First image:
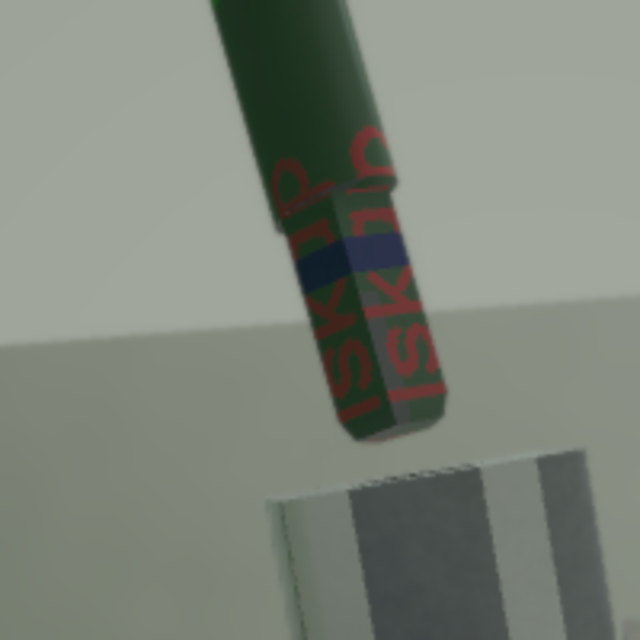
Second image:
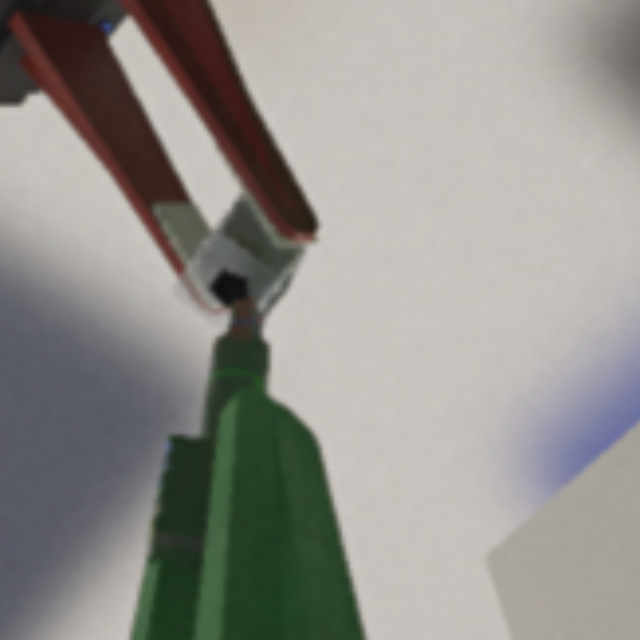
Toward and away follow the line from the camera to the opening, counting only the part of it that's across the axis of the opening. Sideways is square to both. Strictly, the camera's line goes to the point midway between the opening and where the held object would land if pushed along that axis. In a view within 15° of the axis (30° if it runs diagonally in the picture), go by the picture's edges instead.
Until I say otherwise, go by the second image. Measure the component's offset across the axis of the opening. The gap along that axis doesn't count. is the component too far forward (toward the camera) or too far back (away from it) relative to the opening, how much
too far back, 0.8 mm
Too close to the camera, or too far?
Too far.
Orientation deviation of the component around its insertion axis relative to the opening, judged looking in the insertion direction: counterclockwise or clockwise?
counterclockwise
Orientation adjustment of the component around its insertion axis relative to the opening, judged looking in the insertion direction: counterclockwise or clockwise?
clockwise
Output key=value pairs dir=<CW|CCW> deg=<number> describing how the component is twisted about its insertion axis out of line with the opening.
dir=CCW deg=26.6
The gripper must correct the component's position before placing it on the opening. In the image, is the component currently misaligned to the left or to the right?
To the right
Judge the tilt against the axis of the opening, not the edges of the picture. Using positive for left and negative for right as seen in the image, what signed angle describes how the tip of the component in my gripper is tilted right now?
9.4°
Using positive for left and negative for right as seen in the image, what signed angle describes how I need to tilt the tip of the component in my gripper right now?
-9.4°
